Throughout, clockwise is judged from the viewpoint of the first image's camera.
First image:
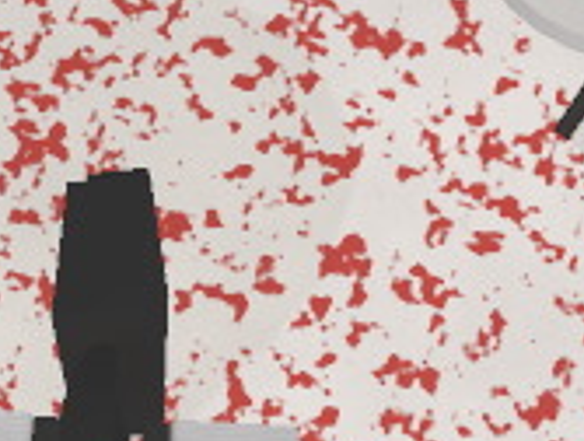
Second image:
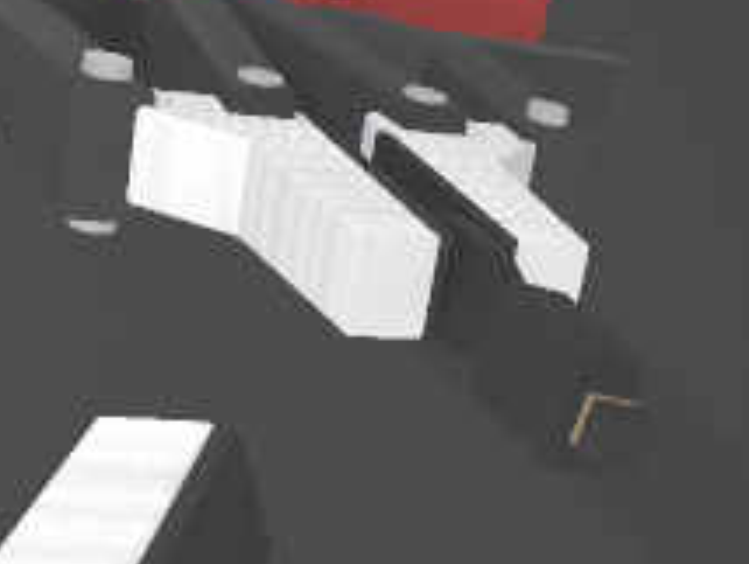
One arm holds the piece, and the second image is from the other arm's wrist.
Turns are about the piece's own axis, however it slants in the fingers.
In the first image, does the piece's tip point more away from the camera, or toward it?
Away
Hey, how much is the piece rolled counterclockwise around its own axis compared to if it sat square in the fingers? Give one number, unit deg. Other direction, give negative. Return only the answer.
11
